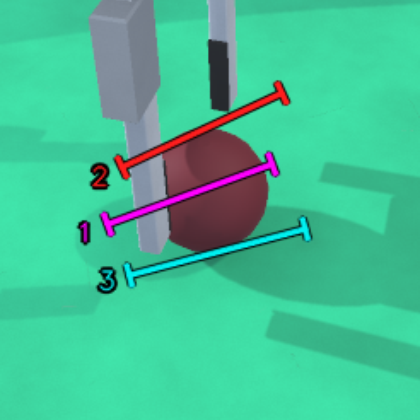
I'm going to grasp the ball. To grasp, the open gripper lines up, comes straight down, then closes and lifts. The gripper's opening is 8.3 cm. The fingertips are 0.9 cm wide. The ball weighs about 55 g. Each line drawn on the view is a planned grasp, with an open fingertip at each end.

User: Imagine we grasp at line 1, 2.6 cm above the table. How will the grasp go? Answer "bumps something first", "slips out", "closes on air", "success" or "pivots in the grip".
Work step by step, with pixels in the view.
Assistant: Open fingertips: [107, 224] and [272, 164]
Way in: clear.
The fingers overlap it by 3.0 cm from their tips.
Width at the pads: 5.5 cm
Once gripped, the pads press on it head-on.
Weight: about 55 g
Center of mass: [206, 190], 0.4 cm horizontally from the middle of where it's gripped
The pads can hold that.
Answer: success
